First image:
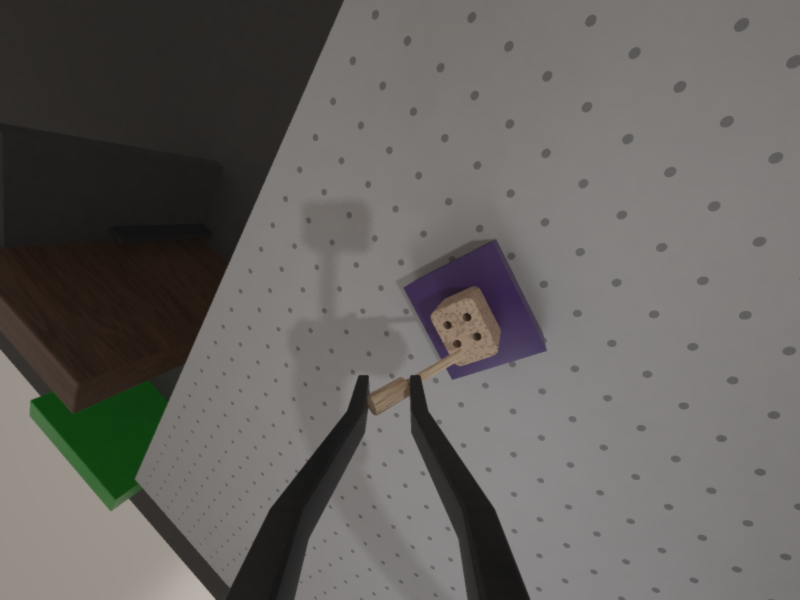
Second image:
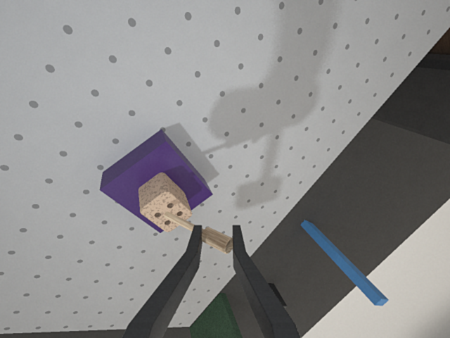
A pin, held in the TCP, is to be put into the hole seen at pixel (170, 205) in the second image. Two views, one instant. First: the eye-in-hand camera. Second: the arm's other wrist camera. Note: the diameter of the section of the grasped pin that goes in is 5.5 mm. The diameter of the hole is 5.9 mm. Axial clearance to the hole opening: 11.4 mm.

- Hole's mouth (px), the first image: (457, 343)
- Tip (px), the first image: (461, 353)
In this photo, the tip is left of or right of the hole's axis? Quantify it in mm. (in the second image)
4.9 mm left
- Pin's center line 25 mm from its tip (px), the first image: (432, 370)
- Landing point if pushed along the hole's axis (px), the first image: (464, 346)
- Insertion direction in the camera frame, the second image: [-0.36, -0.49, 0.79]
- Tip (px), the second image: (166, 214)
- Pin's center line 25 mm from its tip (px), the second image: (186, 224)
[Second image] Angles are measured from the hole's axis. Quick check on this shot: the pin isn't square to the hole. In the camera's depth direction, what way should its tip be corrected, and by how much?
Toward the camera, 7°
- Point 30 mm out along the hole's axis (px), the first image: (447, 364)
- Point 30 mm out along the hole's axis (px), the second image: (176, 229)
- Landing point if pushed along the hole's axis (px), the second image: (164, 206)
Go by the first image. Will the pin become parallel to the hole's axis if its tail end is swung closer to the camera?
Yes
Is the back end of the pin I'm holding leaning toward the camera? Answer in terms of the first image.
No.
